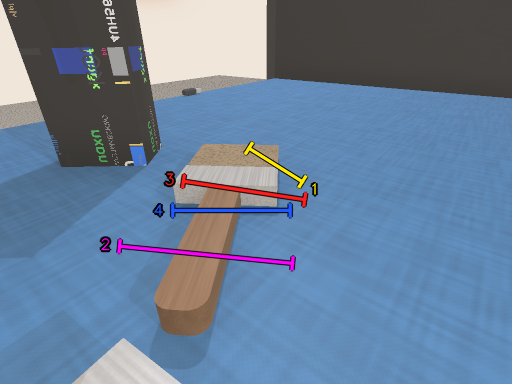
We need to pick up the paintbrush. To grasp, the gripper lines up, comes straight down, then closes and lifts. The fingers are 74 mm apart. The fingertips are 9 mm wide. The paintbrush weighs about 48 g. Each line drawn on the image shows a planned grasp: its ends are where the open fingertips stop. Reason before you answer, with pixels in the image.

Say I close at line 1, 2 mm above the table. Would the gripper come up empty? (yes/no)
Open fingertips: (248, 148) and (302, 181)
Way in: clear.
The fingers overlap it by 10 mm from their tips.
They meet a corner or a slope.
That's too steep for friction to hold.
Answer: yes
